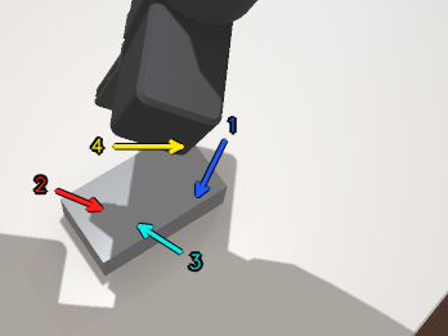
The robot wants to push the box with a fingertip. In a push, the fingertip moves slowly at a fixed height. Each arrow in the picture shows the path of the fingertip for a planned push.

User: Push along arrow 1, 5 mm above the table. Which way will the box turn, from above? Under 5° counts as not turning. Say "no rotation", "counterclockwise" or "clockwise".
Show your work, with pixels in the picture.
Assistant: The push goes from (224, 141) to (197, 195).
In the picture, it goes mostly down.
The center of mass is at (144, 201). Projected to the push's height, it's at (143, 206).
The push's line passes right of the center of mass.
Pushing down, right of the center of mass, turns it clockwise.
Answer: clockwise
